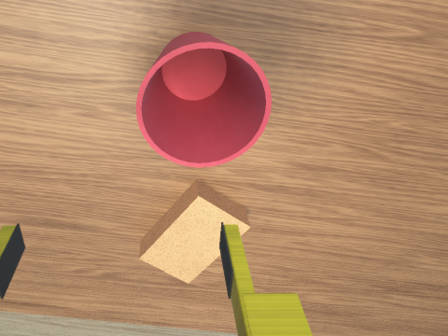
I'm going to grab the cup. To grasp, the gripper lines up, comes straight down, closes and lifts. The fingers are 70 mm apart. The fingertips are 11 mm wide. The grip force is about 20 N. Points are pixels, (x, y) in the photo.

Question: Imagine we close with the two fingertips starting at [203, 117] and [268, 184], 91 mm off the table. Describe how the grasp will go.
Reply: The fingers miss it, and close on air.
